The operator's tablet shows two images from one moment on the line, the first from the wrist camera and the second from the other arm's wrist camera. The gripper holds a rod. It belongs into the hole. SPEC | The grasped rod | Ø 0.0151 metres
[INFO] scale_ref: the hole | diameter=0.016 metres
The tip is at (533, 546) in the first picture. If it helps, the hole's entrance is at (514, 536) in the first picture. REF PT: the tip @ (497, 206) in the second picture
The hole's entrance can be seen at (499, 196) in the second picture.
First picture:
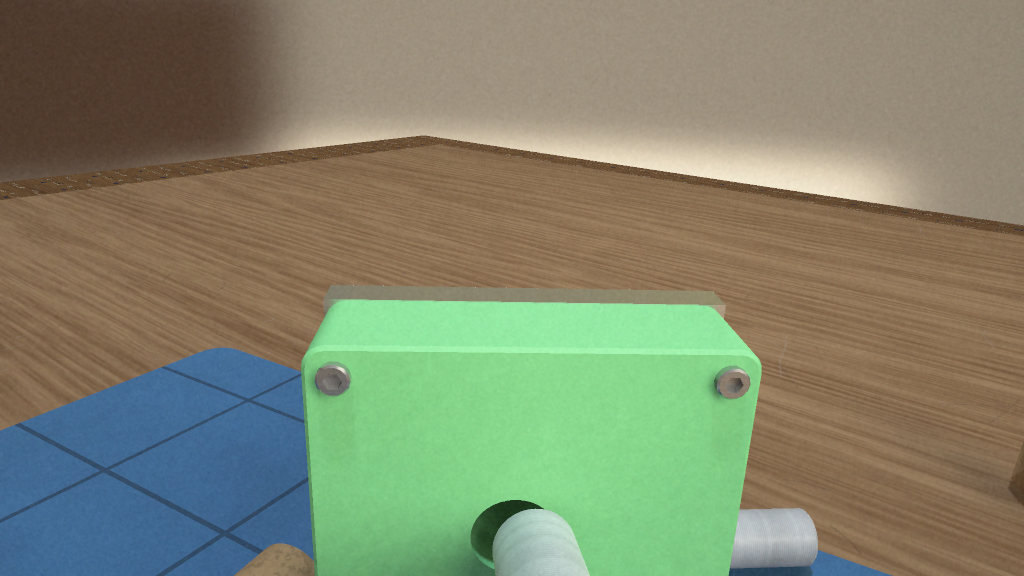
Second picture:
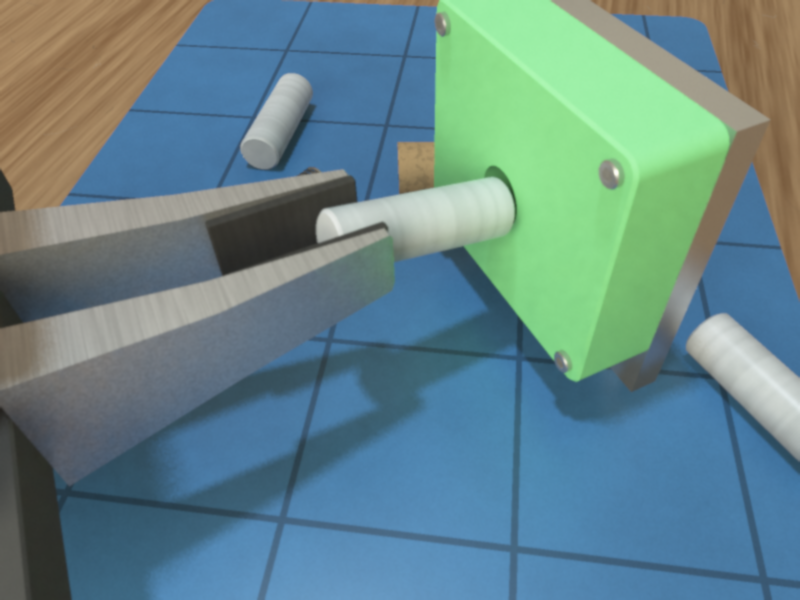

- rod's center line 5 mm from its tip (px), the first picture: (537, 560)
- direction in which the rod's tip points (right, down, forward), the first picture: [-0.10, -0.15, 0.98]
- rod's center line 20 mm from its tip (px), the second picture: (429, 221)
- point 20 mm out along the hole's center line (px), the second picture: (430, 219)
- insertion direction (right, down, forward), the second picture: [0.90, -0.33, 0.28]
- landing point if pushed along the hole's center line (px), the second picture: (506, 203)
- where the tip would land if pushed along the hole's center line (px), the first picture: (532, 536)
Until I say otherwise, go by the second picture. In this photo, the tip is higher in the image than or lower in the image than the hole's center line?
lower
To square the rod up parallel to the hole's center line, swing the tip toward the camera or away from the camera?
toward
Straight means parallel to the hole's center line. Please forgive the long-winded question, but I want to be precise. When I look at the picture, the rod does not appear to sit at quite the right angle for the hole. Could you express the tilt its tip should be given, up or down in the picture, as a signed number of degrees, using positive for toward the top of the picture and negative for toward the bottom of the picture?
+6°
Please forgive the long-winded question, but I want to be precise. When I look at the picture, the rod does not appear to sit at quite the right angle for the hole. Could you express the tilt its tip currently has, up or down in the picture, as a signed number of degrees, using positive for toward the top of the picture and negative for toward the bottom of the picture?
-6°
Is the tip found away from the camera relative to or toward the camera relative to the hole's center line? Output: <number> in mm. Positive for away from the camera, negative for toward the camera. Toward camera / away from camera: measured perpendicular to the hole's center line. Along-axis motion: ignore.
-2.4
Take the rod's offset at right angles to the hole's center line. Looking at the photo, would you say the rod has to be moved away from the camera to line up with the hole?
Yes
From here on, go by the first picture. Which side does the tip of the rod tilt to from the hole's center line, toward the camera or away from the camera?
away
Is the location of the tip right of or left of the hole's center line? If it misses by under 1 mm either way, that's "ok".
right
